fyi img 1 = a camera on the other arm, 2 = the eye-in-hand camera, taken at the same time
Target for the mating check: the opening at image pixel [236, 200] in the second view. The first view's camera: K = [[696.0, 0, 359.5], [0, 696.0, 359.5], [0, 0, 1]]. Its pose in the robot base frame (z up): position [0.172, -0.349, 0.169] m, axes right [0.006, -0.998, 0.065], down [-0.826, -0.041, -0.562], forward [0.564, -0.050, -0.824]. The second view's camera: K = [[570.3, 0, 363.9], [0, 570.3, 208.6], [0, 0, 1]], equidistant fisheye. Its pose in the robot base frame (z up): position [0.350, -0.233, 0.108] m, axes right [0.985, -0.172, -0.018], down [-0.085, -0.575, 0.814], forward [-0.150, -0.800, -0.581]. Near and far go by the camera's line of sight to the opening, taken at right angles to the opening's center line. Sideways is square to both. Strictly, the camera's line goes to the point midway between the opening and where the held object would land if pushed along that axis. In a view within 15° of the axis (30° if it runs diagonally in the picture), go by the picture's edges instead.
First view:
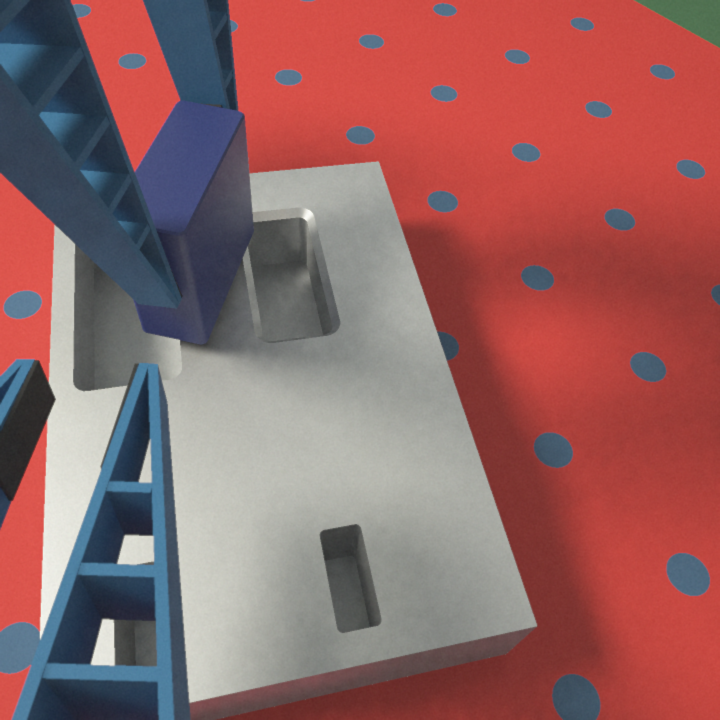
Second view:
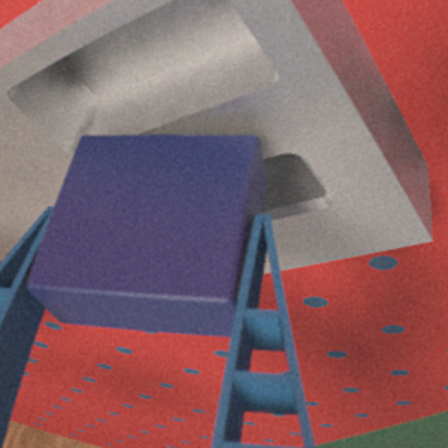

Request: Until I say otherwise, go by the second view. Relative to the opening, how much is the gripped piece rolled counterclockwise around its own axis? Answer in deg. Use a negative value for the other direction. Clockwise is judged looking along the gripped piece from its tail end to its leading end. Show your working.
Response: Across its leading end, its midline runs from [92, 158] to [262, 159]
Matched to the opening, that would run from [110, 180] to [249, 133]
So it's rolled about 24° clockwise
So: -24
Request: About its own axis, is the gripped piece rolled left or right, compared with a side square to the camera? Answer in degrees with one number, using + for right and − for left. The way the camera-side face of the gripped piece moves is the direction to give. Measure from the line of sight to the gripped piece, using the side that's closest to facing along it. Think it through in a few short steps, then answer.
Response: Across its leading end, its midline runs from [92, 158] to [262, 159]
Square to the camera, that would run from [87, 134] to [258, 182]
So it's rolled about 23° left
So: -23
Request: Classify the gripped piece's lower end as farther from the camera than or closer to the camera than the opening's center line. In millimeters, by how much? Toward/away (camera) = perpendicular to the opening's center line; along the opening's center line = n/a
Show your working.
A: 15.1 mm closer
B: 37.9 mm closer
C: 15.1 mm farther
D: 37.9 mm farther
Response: The second view: leading end at [173, 158], opening at [236, 200]
The first view: leading end at [201, 277], opening at [286, 270]
Let g be the gap along the axis, d the offset away from the second view's camera, and s the offset to the right in the second view
s ≈ -16.8 mm
In the second view it looks -6.5 mm out along the axis: 0.82 g + 0.57 d + 0.04 s = -6.5
In the first view it looks -1.4 mm out along the axis: 0.66 g - 0.44 d + 0.61 s = -1.4
Solving: g = 3.4 mm, d = -15.1 mm
So: A
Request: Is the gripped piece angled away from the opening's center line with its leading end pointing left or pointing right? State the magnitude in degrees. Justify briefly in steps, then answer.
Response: Leading end at [173, 158]
30 mm back along its center line: [142, 278]
If it were straight, that would be at [141, 278]
The difference has a component of 0.8 px right
At about 5.09 px/mm, that's 0.8 / 5.09 = 0.2 mm
Its tail end leans asin(0.2 / 30) = 0° that way
So: 0 degrees
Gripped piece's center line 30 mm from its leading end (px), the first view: [185, 188]
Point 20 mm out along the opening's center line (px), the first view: [284, 216]
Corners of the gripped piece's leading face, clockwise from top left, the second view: [81, 135], [257, 135], [265, 182], [103, 179]
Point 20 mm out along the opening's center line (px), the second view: [224, 270]
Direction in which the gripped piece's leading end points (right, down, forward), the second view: [0.01, -0.81, 0.58]
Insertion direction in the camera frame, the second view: [0.02, -0.81, 0.58]
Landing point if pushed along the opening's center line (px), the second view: [176, 147]
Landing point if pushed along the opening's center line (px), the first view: [203, 286]
